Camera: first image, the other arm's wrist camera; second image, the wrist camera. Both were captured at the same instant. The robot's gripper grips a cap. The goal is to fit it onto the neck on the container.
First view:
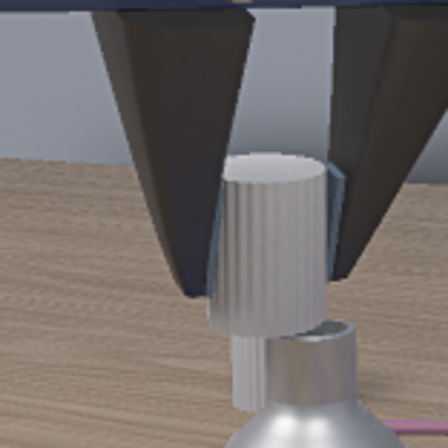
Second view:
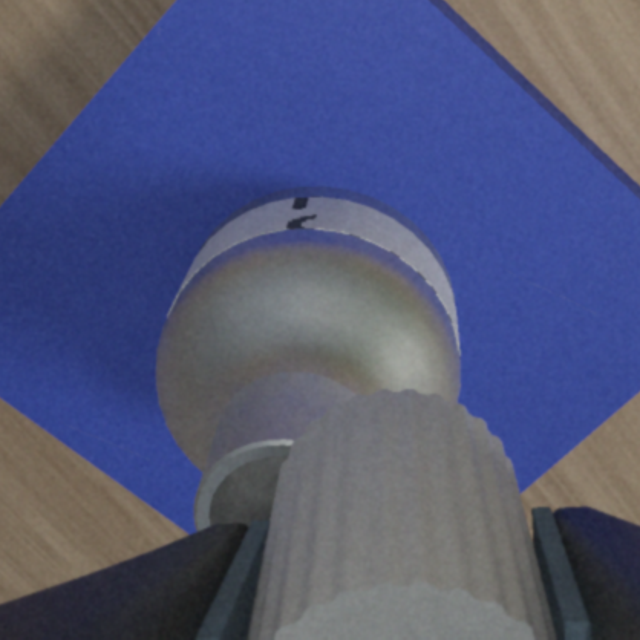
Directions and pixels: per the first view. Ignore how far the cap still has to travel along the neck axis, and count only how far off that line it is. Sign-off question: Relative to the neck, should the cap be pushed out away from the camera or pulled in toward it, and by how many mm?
Out away from the camera, 8.5 mm
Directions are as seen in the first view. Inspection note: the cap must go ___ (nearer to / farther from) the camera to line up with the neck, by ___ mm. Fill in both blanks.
Farther from, 8.5 mm
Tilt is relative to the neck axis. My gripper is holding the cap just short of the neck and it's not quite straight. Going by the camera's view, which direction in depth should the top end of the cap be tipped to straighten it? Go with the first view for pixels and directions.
Away from the camera
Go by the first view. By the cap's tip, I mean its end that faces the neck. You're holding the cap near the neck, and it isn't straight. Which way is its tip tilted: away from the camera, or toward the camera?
away
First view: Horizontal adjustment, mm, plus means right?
8.0 mm
